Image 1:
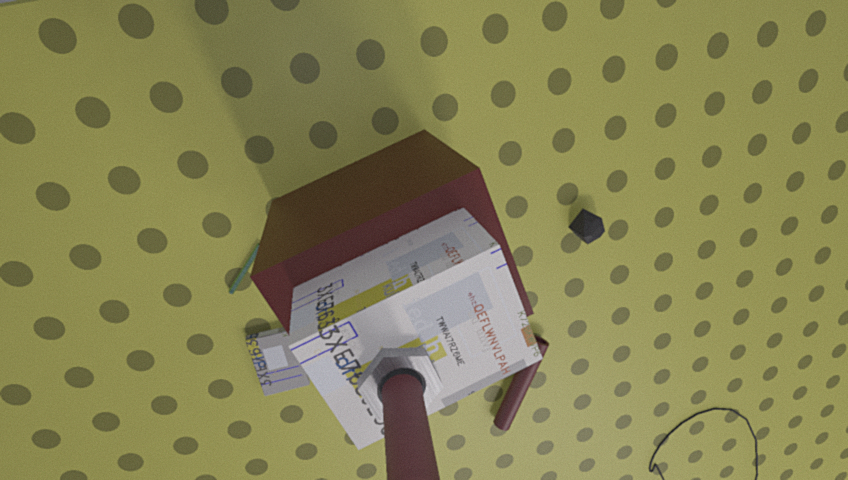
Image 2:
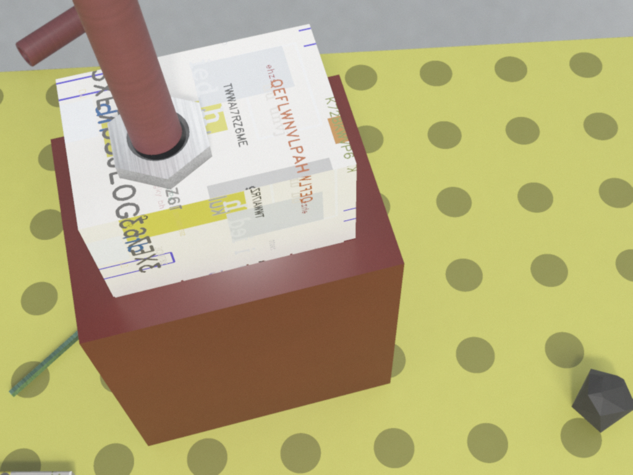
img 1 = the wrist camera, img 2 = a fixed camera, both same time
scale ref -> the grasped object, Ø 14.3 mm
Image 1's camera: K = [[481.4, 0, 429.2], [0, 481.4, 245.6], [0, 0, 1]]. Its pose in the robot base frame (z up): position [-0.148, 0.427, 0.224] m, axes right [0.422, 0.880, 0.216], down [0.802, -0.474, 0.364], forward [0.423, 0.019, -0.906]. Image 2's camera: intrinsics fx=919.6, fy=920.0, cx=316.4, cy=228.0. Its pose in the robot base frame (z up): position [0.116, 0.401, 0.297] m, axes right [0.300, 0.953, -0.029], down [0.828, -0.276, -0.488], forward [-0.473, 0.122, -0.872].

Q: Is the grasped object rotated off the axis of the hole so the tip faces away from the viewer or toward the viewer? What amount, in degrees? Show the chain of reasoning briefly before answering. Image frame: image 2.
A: If it were straight, the grasped object would be seen about 37° from end-on
It's seen about 43° from end-on
Its back end leans 43 - 37 = 6° away from the viewer, so its tip points toward the viewer
Answer: toward, 6°

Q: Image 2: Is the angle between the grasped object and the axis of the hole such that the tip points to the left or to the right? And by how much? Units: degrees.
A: right, 2°
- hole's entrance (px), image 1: (401, 388)
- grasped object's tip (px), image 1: (402, 392)
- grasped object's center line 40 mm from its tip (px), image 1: (413, 477)
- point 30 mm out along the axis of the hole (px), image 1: (418, 452)
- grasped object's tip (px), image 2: (156, 134)
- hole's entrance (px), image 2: (158, 134)
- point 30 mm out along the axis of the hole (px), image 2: (136, 65)
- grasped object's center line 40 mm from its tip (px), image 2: (115, 27)
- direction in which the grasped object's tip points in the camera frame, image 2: [0.10, 0.57, 0.82]
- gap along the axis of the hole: 1.0 mm
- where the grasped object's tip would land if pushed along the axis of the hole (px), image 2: (157, 136)
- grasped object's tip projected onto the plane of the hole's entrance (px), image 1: (401, 390)
